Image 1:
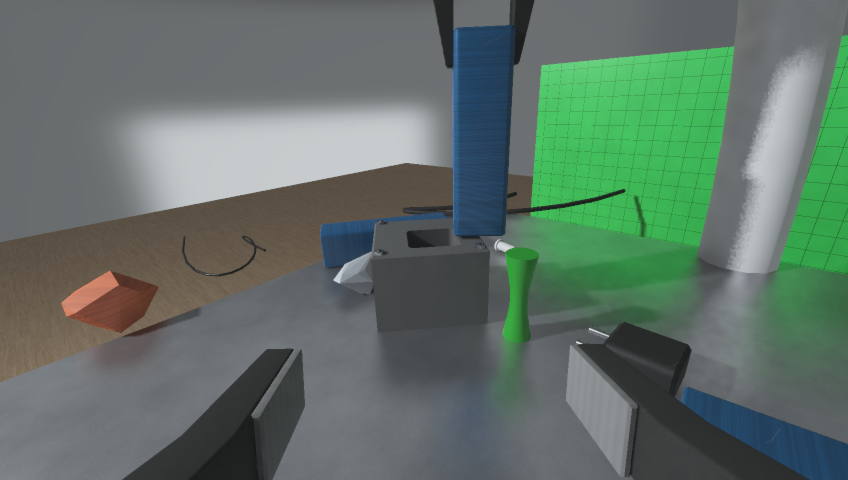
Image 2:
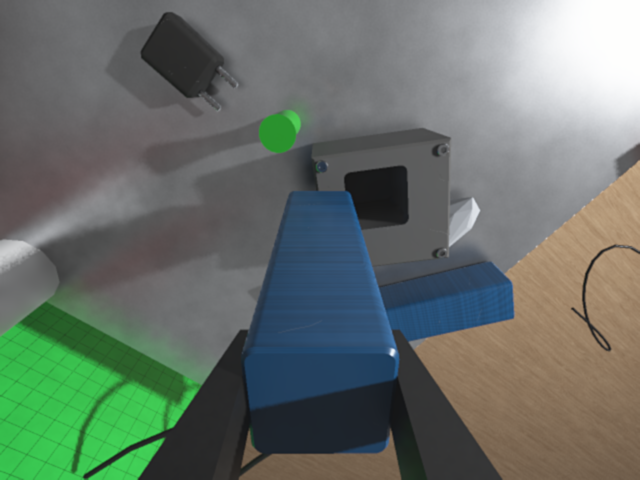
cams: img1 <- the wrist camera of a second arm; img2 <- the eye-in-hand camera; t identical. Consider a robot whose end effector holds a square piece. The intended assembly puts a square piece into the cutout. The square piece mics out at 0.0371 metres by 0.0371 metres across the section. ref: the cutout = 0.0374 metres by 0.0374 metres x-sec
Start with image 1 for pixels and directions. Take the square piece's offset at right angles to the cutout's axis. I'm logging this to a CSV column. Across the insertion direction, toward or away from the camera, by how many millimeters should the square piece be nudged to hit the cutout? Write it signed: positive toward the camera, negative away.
13.6

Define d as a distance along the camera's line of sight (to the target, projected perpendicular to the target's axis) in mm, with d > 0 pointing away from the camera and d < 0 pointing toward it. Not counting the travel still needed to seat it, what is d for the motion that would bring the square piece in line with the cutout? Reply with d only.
-13.6

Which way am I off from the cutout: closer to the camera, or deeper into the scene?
Deeper into the scene.

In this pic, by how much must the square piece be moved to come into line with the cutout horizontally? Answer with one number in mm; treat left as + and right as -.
+34.4 mm

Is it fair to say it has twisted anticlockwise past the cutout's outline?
No
